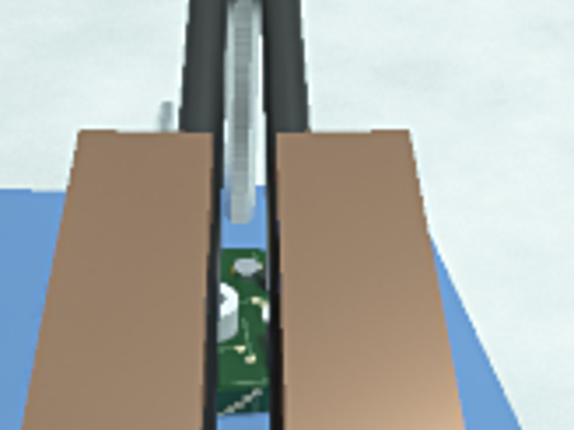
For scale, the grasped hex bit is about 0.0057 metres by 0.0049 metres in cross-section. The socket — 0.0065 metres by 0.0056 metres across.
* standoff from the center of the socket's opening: 22.4 mm

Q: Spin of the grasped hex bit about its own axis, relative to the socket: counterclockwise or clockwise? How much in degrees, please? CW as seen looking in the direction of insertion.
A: Hard to tell from this view: probably between 26 degrees clockwise and 19 degrees counterclockwise. A closer look or another angle would help.
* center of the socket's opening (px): (211, 298)
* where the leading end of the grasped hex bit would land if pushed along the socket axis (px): (236, 302)

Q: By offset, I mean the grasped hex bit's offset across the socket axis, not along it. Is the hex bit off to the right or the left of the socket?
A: It's off to the right.

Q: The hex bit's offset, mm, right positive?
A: 5.1 mm
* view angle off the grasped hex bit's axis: 52 degrees
